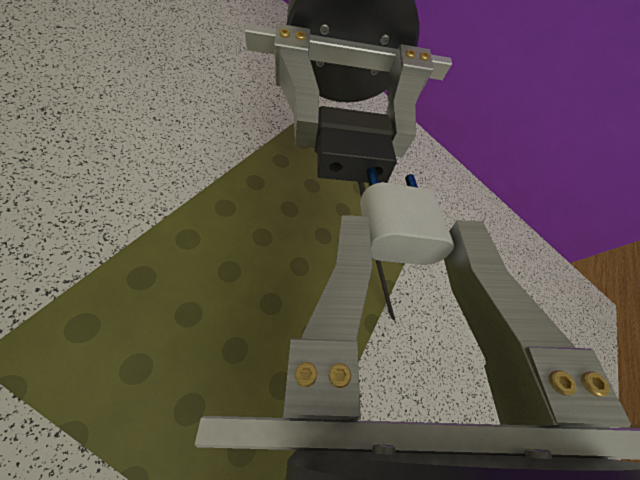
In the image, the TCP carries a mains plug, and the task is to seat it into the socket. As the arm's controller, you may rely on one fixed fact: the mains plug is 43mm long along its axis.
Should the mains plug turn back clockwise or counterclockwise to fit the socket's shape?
counterclockwise
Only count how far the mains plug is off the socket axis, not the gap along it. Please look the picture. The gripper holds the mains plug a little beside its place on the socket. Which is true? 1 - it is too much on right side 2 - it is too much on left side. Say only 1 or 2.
1
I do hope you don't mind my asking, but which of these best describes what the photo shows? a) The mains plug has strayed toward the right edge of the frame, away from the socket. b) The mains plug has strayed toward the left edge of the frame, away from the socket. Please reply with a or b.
a
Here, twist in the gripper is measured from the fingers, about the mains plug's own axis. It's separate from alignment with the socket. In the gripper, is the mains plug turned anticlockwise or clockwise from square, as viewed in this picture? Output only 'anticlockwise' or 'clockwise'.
clockwise
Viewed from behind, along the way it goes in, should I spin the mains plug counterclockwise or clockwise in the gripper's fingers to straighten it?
counterclockwise
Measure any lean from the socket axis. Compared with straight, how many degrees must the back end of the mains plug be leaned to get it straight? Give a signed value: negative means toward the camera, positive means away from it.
+3°
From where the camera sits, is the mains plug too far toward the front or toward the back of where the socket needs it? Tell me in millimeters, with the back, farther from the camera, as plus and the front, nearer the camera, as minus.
+6.3 mm
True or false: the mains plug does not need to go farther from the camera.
True
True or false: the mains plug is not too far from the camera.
False
